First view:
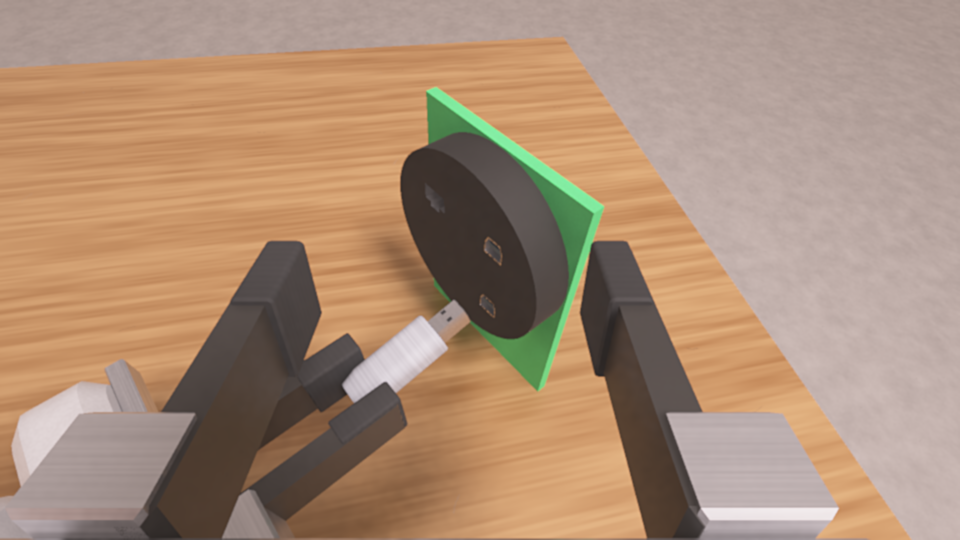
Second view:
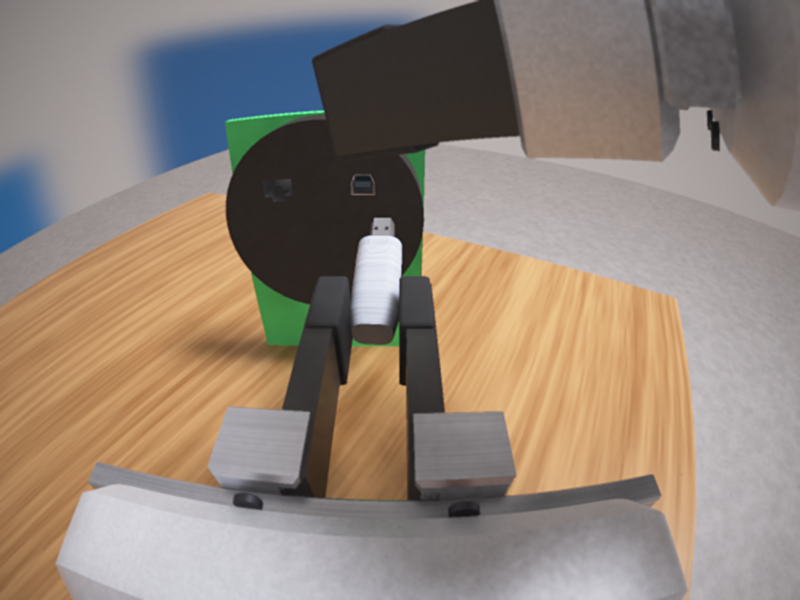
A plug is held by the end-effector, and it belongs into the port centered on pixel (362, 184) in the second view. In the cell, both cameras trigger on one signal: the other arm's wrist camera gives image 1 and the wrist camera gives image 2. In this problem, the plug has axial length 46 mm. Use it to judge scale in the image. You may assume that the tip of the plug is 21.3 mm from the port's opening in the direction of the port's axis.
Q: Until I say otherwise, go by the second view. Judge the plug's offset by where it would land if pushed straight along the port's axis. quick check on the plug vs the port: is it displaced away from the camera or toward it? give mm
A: away from the camera, 6.5 mm

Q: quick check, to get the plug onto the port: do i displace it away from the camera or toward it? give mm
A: toward the camera, 6.5 mm

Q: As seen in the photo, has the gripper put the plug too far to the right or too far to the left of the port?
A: It has put it too far to the right.

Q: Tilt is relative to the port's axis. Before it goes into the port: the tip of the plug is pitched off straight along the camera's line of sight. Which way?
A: Toward the lens

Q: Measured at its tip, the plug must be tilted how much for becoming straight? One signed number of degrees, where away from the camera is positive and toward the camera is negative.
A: +16.9°
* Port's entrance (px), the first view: (493, 250)
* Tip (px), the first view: (461, 309)
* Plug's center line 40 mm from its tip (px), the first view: (368, 386)
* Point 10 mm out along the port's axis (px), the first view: (471, 263)
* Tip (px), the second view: (382, 225)
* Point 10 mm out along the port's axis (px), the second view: (360, 192)
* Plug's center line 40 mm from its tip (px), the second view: (374, 318)
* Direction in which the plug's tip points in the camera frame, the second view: [0.03, -0.78, 0.63]
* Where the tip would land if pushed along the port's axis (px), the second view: (385, 204)
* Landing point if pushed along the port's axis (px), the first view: (507, 279)
